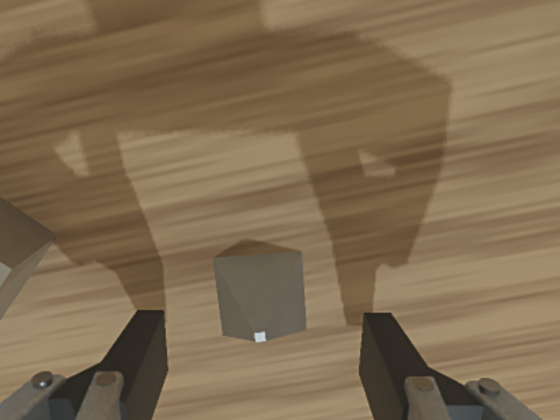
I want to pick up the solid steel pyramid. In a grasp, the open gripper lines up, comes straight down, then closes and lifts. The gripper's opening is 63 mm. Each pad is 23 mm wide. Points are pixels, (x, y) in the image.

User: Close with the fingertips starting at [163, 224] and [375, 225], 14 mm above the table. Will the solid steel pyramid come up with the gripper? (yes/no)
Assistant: no
